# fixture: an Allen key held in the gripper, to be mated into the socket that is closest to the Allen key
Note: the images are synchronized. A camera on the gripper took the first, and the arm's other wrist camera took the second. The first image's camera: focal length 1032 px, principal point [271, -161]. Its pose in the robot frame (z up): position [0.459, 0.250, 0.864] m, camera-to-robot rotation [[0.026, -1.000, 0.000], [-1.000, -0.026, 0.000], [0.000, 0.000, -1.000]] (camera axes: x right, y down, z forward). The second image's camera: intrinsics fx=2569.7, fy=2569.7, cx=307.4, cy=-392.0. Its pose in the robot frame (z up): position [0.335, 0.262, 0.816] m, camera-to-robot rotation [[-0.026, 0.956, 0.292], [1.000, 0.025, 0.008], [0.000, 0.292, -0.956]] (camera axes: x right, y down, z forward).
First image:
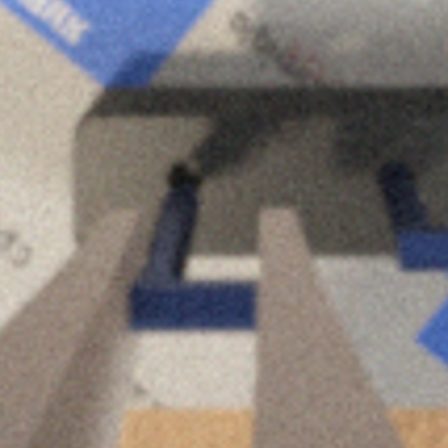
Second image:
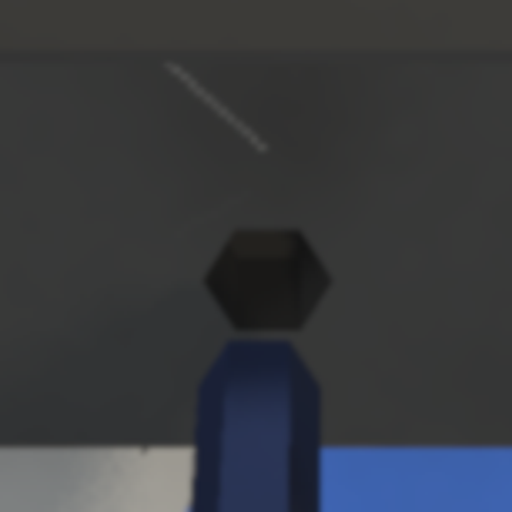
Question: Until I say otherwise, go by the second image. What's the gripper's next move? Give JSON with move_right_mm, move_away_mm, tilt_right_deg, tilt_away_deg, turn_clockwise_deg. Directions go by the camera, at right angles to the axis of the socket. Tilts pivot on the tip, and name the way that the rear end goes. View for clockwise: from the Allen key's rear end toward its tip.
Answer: {"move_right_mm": 0.3, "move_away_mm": 0.2, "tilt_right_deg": 0, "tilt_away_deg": 0, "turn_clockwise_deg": 0}

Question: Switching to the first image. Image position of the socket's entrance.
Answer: [184, 179]

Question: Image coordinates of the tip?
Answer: [181, 201]

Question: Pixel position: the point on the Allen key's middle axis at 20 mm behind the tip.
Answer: [167, 255]

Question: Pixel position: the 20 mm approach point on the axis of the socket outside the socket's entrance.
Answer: [172, 227]

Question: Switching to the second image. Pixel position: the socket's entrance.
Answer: [267, 280]

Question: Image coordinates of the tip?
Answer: [259, 382]

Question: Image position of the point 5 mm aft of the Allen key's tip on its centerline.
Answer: [257, 447]

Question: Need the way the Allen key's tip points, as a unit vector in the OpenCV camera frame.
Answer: [0.00, -0.29, 0.96]

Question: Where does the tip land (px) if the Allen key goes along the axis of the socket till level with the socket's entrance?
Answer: [262, 276]

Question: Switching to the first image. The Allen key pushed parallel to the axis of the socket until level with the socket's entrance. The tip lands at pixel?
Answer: [186, 180]
